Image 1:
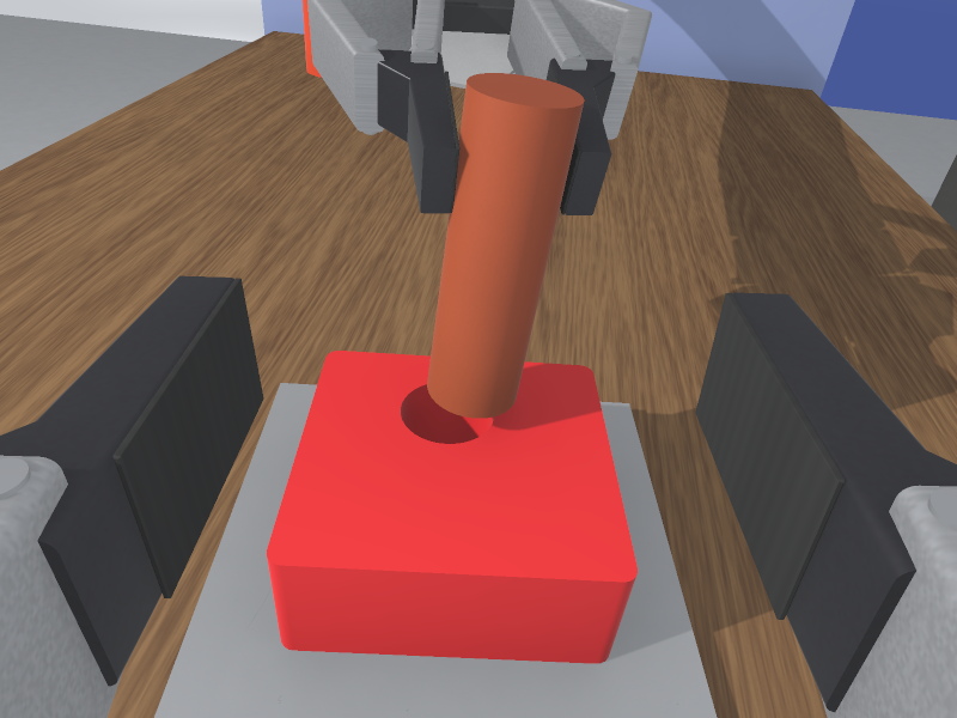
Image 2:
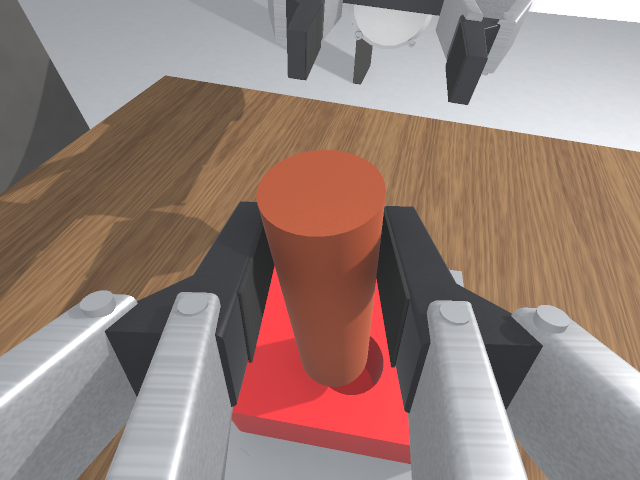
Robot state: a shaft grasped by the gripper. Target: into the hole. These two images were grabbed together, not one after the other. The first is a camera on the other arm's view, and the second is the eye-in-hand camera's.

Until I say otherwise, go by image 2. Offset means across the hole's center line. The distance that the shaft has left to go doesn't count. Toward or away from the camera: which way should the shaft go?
Away from the camera
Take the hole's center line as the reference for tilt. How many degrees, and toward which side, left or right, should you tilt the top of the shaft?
4 degrees, right
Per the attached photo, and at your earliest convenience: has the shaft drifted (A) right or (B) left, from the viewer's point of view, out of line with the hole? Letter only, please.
B
